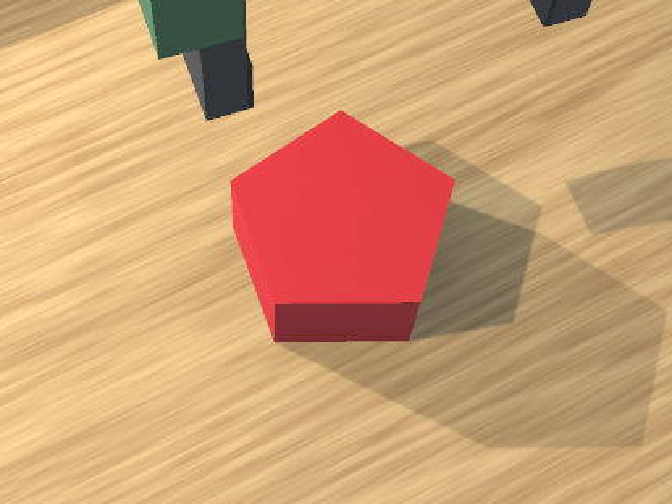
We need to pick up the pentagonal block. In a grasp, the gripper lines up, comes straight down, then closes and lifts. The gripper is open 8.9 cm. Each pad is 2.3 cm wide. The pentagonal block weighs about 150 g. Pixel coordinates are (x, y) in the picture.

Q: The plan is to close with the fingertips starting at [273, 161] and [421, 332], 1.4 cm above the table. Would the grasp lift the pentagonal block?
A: Yes.
